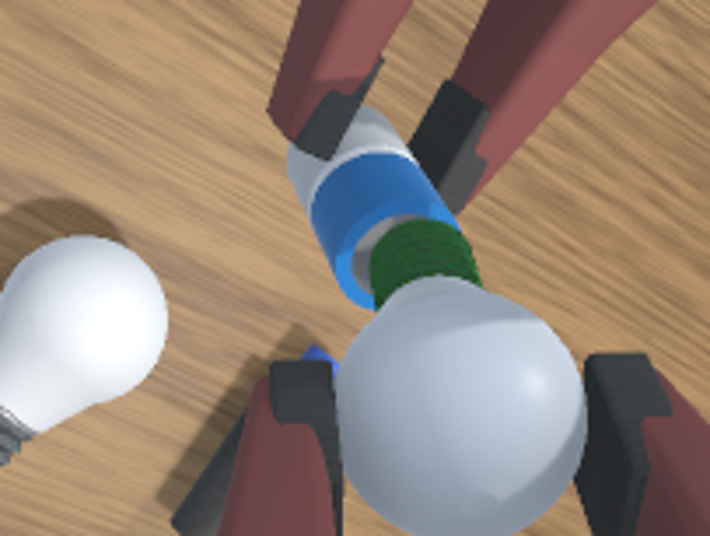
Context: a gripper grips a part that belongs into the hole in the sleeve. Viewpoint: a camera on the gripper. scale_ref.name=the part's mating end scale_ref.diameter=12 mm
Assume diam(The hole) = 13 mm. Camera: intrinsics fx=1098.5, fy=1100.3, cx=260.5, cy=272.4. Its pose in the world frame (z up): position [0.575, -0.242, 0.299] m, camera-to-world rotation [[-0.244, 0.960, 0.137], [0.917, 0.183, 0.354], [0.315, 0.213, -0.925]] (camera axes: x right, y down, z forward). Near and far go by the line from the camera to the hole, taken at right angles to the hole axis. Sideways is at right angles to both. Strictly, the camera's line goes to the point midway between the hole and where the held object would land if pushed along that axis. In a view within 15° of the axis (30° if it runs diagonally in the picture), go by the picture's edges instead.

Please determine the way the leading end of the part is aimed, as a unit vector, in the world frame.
[-0.41, 0.19, -0.89]
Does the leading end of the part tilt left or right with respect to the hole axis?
Right
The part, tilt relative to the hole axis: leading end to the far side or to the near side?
Far side
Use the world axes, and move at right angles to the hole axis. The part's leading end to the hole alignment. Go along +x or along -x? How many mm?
7.3 mm +x
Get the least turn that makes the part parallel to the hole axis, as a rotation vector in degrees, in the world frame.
[-10, -3, 4]
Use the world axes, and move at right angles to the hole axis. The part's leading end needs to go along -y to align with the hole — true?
No
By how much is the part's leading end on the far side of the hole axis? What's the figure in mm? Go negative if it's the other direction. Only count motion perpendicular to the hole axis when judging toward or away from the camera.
-9.8
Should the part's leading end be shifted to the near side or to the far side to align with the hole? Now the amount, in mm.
9.8 mm to the far side
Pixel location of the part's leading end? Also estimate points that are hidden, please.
(419, 260)
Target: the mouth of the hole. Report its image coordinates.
(399, 257)
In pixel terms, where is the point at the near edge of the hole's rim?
(379, 222)
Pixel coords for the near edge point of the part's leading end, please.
(398, 222)
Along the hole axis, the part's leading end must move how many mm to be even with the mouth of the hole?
14.7 mm
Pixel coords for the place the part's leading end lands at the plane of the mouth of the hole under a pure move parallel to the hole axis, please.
(381, 196)
